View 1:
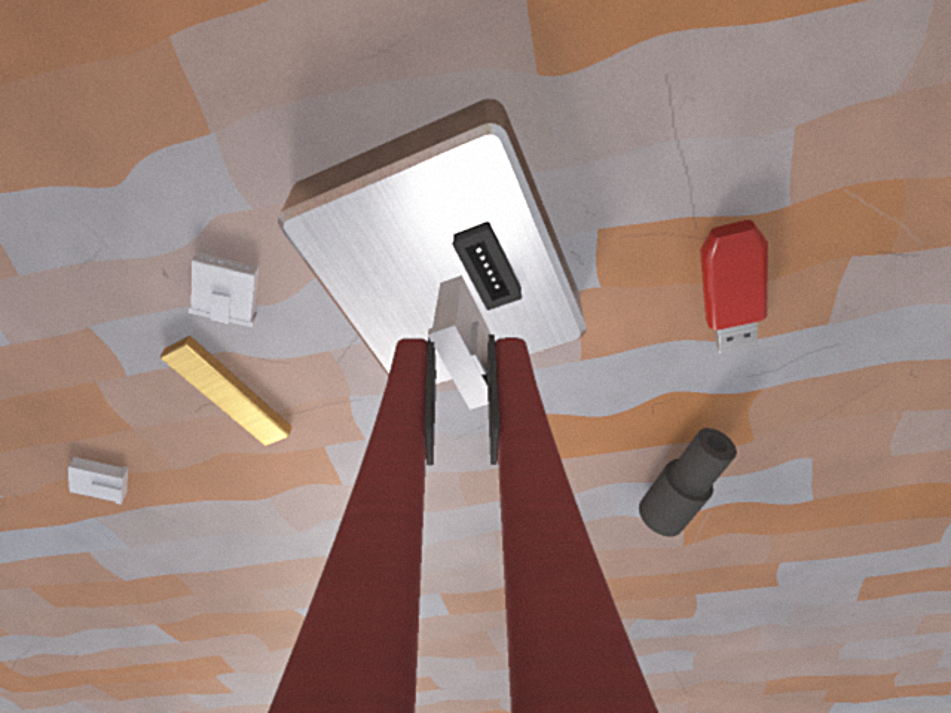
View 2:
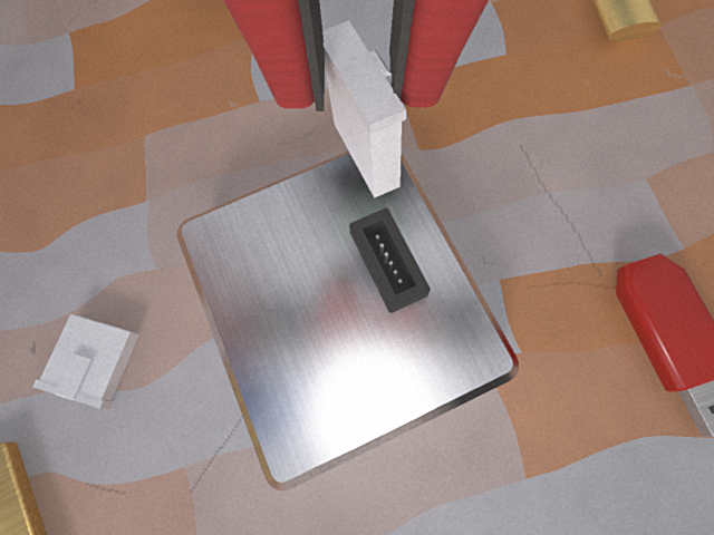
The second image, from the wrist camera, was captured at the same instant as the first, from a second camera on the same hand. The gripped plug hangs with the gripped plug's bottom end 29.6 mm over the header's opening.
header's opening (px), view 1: (488, 272)
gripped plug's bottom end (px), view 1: (468, 311)
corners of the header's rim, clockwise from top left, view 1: (464, 248), (483, 240), (510, 294), (492, 301)
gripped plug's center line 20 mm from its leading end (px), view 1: (462, 367)
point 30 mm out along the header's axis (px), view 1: (489, 347)
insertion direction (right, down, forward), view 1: [0.01, -0.67, 0.74]
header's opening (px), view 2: (388, 256)
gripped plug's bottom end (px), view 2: (366, 155)
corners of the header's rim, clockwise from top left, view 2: (362, 228), (382, 219), (416, 285), (395, 295)
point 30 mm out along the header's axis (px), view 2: (394, 202)
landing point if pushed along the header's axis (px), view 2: (367, 219)
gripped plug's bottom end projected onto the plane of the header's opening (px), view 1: (469, 239)

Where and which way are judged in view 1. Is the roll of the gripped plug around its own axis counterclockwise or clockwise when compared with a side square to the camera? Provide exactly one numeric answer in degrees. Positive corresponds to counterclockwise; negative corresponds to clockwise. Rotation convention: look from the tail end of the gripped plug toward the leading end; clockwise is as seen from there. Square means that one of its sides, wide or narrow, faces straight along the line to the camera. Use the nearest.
28

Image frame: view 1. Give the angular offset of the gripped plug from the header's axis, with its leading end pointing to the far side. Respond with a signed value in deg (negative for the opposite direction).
5

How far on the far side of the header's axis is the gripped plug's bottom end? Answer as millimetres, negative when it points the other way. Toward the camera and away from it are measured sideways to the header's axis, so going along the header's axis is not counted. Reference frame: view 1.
-10

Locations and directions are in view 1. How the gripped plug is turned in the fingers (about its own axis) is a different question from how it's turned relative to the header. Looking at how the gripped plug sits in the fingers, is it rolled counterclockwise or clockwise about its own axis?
counterclockwise

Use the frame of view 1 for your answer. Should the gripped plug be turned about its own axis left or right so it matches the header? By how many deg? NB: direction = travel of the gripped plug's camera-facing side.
0°

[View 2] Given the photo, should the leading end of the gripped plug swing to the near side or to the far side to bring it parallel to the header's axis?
far side

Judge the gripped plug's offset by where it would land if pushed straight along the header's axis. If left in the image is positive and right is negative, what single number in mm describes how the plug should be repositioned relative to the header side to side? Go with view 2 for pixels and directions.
-5 mm

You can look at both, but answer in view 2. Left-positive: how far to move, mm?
-5 mm
